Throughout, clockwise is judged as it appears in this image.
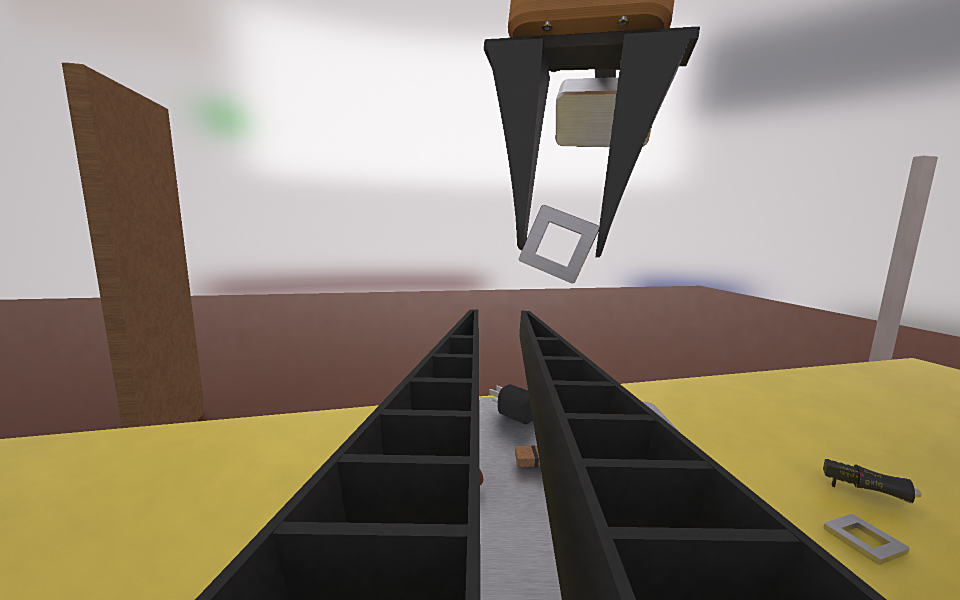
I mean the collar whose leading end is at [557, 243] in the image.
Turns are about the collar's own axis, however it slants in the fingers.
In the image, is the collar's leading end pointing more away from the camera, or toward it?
toward
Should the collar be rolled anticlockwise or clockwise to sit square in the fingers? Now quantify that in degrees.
17° anticlockwise
